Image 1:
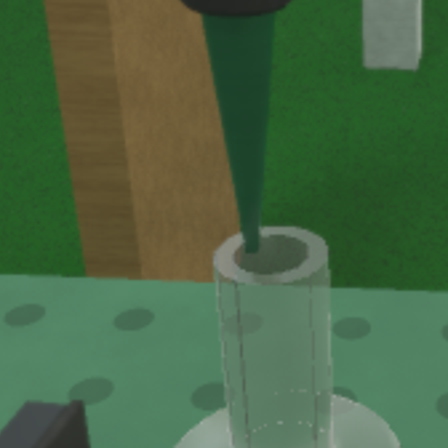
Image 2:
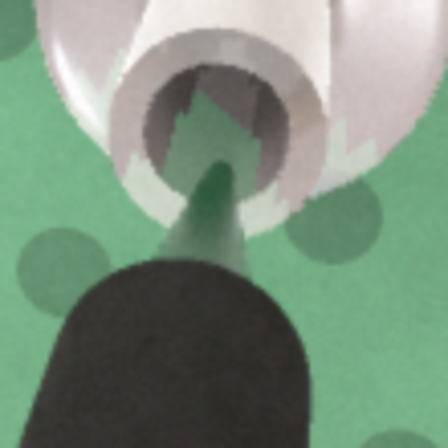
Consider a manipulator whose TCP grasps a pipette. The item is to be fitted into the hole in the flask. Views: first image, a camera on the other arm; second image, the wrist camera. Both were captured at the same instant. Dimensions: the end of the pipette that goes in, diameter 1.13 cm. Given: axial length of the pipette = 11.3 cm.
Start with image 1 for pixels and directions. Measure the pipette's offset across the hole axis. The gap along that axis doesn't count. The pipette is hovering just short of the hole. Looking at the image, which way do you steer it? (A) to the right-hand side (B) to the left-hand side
A
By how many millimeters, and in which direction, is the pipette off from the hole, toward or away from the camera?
1 mm away from the camera
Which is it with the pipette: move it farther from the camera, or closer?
Move it closer to the camera, 1 mm.
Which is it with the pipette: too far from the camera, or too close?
Too far from the camera, 1 mm.
